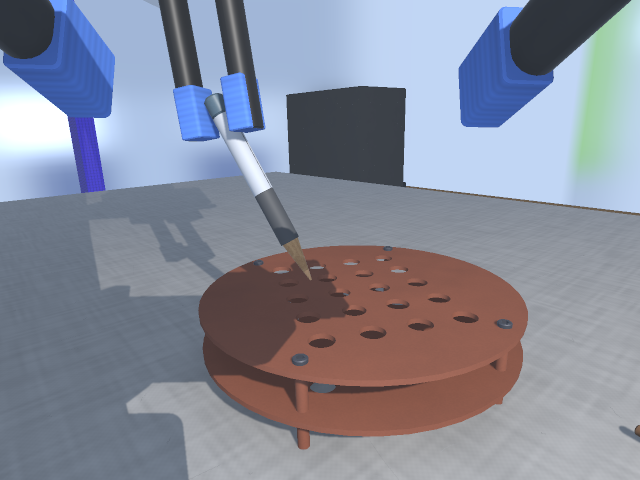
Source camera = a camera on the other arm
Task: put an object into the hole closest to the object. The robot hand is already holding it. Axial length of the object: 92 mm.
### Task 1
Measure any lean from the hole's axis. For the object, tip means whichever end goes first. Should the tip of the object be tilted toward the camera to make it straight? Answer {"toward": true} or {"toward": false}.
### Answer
{"toward": false}

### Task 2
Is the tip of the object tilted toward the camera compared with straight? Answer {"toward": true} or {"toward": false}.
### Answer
{"toward": true}

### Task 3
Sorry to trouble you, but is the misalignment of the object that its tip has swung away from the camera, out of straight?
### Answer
No

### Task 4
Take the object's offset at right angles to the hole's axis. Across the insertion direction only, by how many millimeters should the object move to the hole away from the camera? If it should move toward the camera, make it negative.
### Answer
-3.0 mm

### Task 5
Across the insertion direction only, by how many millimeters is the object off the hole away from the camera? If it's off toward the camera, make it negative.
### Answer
+3.0 mm

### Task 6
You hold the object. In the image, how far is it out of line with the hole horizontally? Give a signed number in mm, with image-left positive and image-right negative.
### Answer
-1.9 mm

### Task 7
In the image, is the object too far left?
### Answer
No

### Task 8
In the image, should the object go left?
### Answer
Yes

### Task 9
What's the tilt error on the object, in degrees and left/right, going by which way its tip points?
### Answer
26° right

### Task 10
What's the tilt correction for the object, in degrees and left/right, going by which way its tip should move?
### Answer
26° left
